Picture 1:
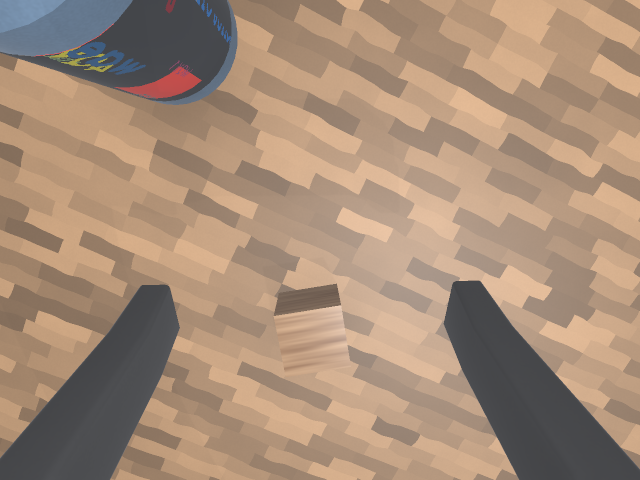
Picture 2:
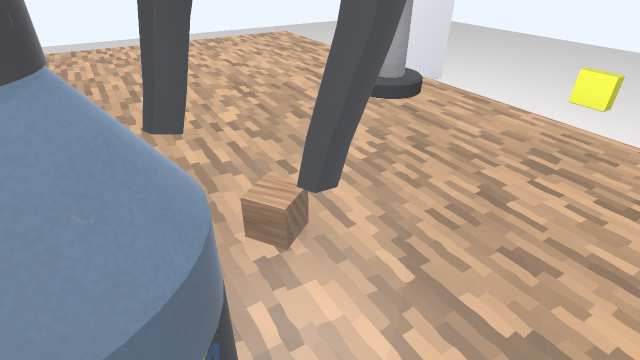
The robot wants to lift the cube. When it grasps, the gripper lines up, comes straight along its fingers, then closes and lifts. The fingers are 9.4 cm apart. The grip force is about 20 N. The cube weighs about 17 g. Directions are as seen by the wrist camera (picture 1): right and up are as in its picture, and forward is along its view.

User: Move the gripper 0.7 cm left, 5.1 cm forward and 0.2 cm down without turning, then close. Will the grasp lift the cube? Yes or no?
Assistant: Yes
